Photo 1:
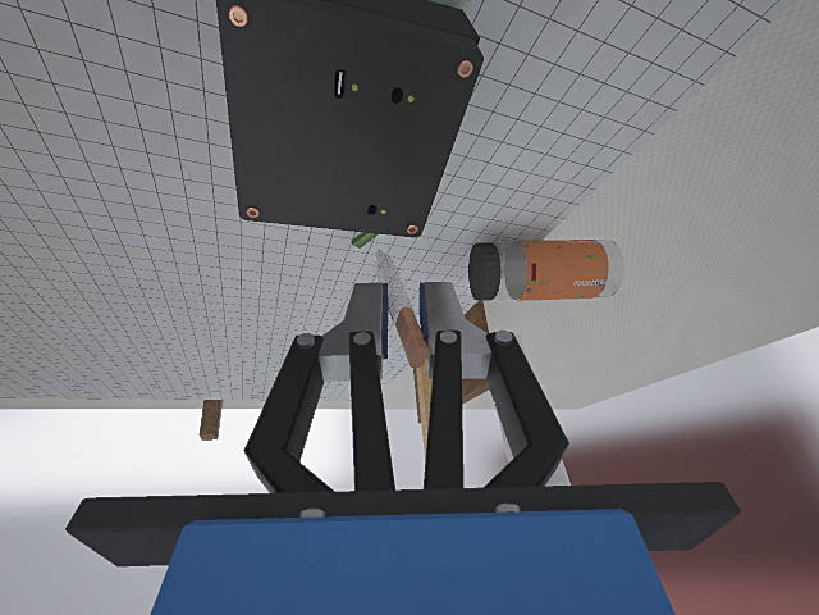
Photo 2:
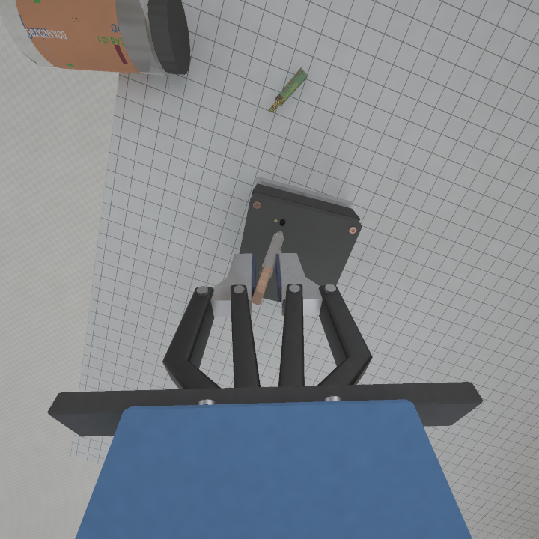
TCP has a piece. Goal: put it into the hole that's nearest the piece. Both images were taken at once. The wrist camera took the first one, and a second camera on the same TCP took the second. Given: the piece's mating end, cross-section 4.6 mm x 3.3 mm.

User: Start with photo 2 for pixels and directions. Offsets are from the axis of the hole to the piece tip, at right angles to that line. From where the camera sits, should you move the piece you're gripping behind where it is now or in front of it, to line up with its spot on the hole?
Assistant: Behind
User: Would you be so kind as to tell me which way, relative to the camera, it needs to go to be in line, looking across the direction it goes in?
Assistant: Away from the camera
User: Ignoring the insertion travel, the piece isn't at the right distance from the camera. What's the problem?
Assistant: It's too close to the camera.
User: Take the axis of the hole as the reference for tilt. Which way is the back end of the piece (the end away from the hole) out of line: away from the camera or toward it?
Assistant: Away from the camera
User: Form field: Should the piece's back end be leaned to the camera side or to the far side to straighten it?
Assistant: The back end should be leaned 12° to the camera side.
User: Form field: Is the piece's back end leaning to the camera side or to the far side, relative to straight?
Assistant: The back end leans 12° to the far side.
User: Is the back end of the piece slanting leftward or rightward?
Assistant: It slants leftward.
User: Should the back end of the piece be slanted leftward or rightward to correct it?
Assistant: It should be slanted rightward.
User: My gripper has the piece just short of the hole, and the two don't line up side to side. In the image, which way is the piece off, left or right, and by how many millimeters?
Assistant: Left, 0.9 mm
